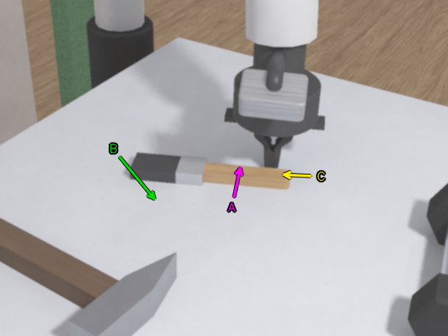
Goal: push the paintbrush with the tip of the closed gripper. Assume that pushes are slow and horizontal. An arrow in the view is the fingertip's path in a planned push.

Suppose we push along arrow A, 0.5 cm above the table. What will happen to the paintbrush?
It slides, and turns counterclockwise by about 25° (seen from above).
